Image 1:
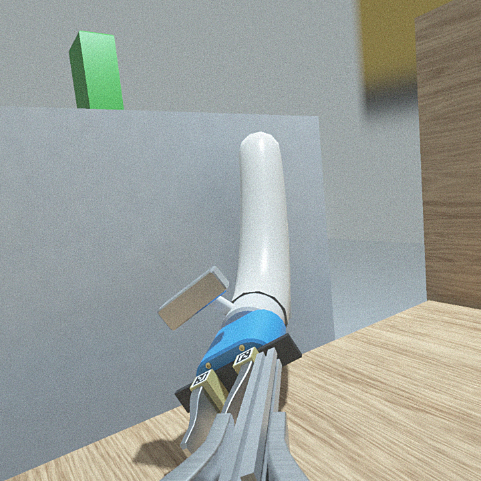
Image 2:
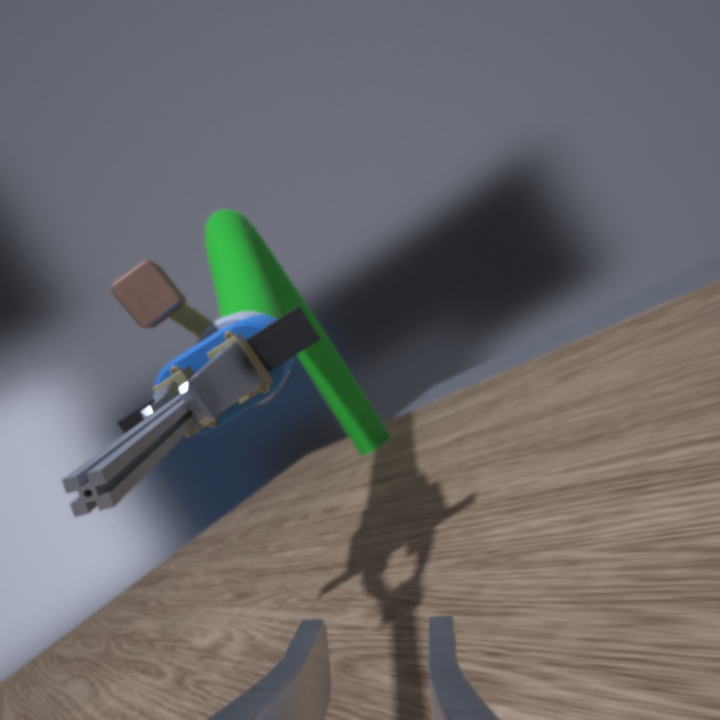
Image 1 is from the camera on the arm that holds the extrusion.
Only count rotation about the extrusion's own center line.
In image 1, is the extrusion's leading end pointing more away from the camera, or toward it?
Away

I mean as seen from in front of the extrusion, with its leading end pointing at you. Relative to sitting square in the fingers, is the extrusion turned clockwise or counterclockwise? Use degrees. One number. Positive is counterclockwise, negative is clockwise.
-18

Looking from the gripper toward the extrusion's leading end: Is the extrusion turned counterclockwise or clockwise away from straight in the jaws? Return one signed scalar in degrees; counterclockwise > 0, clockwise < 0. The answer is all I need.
+18

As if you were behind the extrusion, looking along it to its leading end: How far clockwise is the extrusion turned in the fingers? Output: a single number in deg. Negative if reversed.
-18
